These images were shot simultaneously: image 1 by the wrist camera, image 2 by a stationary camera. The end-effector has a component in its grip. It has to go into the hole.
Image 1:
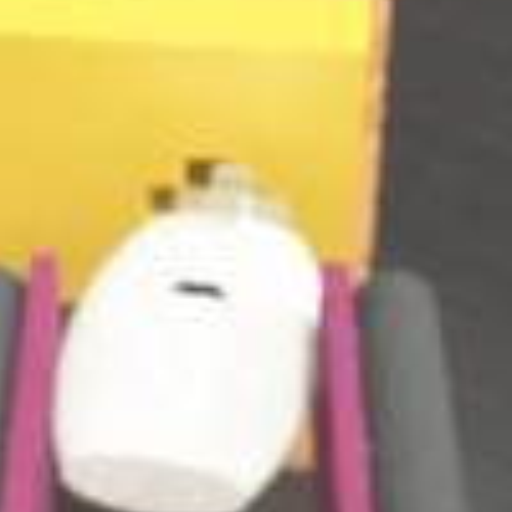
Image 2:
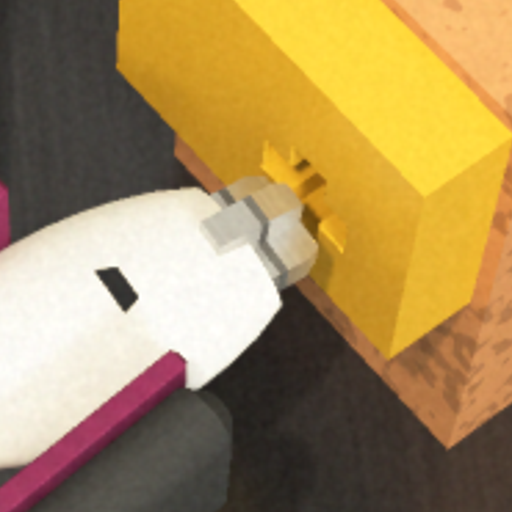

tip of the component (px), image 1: (234, 204)
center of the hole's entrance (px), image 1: (207, 211)
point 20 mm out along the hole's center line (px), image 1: (187, 365)
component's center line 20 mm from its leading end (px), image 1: (191, 356)
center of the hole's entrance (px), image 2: (304, 196)
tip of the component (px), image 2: (290, 218)
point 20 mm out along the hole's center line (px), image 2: (118, 322)
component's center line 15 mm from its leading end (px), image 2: (137, 299)
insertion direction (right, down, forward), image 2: [0.77, -0.52, 0.36]
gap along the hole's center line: 4.0 mm
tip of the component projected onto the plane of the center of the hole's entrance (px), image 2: (327, 193)
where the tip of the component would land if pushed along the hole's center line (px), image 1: (237, 176)
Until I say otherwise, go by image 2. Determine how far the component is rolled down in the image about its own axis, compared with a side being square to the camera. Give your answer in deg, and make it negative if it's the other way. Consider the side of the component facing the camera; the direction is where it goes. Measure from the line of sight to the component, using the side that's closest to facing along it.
-24.4
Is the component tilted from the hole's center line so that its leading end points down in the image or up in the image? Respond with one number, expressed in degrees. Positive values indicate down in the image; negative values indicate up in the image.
5.7
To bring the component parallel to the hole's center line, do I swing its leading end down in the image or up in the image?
up
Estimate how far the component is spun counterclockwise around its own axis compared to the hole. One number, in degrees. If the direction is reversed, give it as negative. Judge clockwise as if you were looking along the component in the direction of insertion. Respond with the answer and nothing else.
0.0
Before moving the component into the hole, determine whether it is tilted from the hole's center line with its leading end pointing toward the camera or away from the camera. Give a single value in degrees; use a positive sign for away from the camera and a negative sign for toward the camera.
-0.8
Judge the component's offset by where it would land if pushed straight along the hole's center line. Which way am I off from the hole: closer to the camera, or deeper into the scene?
Closer to the camera.
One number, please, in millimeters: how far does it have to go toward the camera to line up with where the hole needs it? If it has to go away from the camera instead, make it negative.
-4.5 mm
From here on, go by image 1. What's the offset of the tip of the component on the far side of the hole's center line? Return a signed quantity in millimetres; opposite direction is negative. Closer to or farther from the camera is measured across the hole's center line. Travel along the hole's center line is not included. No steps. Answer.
-4.0
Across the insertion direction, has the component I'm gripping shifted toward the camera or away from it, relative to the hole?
It has shifted toward the camera.
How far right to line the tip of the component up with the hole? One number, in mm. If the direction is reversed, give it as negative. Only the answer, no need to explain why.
-2.2
